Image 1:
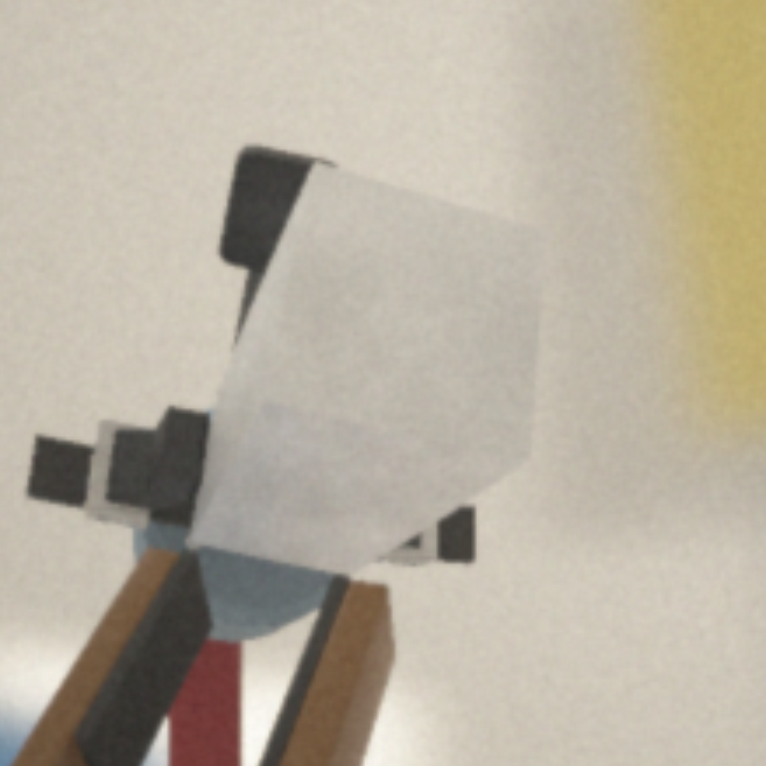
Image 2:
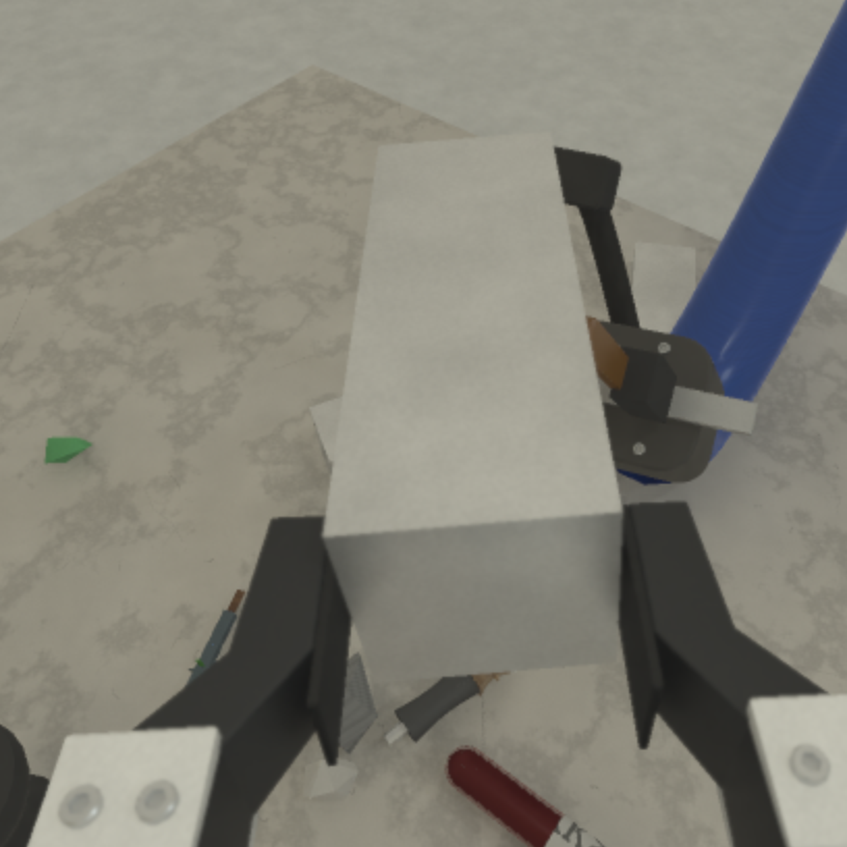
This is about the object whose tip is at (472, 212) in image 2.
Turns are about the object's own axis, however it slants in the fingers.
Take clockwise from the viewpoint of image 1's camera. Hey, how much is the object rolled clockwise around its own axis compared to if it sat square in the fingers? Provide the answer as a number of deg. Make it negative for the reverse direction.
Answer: 4
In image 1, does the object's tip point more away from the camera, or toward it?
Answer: Toward
